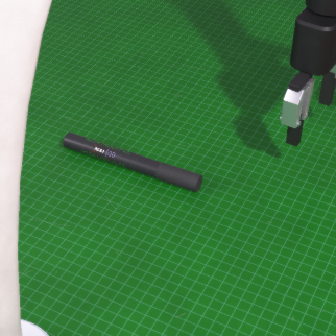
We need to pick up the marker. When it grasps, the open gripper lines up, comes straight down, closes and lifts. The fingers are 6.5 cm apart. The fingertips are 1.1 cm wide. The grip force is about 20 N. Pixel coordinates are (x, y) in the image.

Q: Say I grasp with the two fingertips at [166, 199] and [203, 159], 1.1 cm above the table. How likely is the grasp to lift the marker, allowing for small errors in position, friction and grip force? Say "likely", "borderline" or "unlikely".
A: borderline
